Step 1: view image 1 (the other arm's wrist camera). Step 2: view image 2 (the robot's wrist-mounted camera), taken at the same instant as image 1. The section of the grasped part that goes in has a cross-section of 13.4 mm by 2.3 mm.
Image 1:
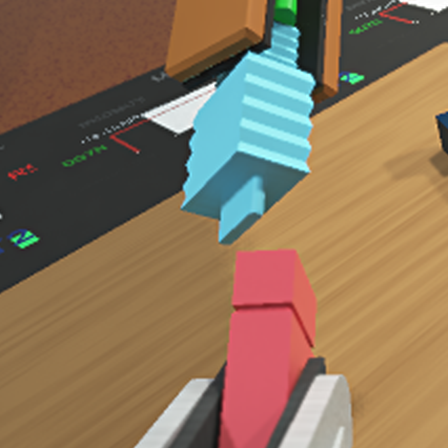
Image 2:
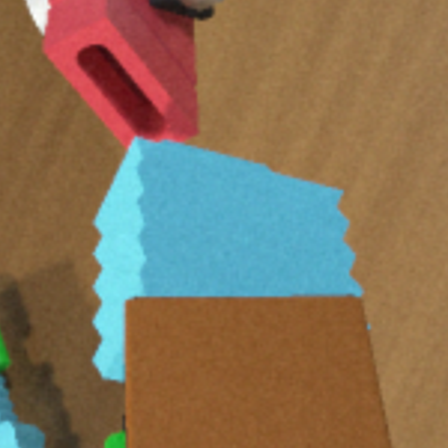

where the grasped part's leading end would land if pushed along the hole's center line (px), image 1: (234, 293)
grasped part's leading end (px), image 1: (240, 229)

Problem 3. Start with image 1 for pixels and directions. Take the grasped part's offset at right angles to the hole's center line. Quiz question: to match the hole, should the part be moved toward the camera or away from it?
Toward it

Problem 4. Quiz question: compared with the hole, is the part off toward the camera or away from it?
Away from it
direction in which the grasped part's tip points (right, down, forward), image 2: [-0.02, -0.67, 0.74]

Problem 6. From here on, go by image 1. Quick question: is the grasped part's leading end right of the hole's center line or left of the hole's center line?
left
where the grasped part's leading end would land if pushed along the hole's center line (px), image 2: (209, 96)

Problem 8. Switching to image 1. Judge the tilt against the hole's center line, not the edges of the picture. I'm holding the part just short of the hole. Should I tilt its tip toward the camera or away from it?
Away from the camera.

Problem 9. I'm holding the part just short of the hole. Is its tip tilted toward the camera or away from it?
Toward the camera.
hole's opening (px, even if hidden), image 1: (279, 276)
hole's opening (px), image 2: (123, 93)
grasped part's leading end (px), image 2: (213, 159)

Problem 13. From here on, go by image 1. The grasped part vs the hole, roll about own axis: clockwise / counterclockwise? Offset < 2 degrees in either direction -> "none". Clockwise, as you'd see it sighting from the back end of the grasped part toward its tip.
counterclockwise
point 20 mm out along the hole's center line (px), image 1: (286, 164)
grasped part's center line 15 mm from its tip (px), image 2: (222, 261)
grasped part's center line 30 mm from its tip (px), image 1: (254, 82)

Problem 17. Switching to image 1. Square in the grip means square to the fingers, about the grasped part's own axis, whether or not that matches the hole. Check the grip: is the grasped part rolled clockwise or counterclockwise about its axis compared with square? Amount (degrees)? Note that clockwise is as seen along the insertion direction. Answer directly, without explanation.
clockwise, 19 degrees

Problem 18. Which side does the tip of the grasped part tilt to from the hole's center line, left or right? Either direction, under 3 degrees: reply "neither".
neither
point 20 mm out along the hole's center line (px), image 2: (120, 212)
